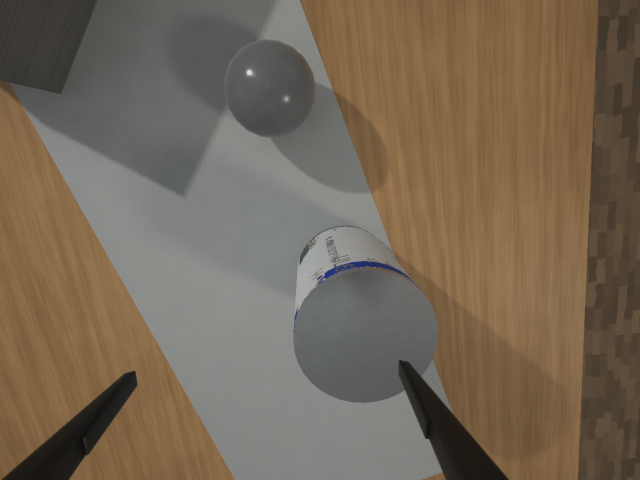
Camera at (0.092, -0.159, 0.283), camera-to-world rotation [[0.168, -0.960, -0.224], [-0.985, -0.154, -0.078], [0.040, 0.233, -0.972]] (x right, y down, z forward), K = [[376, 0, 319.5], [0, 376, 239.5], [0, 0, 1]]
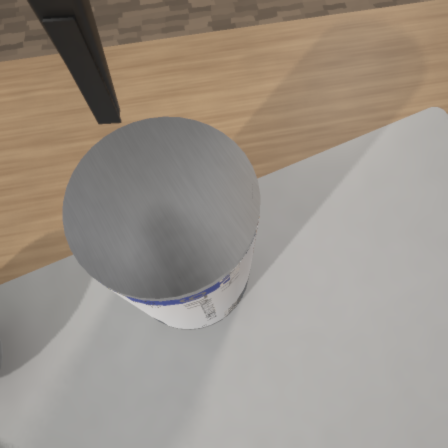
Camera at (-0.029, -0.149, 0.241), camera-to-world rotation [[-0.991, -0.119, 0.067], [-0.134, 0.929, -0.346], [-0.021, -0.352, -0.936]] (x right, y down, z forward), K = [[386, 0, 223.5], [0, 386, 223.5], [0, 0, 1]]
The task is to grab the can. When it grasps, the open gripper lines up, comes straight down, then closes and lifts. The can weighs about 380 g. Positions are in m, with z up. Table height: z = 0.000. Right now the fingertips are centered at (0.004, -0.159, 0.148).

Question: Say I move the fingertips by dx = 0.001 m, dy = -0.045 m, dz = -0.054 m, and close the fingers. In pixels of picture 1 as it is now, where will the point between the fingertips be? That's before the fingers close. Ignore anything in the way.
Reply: (360, 323)

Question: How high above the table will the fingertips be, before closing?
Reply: 0.094 m

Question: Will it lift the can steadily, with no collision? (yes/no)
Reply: yes

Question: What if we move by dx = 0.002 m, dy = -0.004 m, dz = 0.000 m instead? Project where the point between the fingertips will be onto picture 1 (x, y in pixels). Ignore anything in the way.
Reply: (280, 369)

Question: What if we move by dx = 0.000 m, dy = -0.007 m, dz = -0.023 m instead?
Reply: (287, 345)

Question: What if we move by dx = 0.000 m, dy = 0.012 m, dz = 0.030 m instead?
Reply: (223, 422)

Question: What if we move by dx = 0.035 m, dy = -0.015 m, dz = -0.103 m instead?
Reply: (314, 235)

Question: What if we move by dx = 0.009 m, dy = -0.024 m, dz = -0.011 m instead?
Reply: (330, 345)

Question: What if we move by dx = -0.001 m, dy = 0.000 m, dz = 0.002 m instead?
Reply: (268, 377)

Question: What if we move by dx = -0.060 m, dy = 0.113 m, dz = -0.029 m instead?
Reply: (25, 416)

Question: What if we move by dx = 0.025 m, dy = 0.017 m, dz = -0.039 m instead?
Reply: (248, 274)
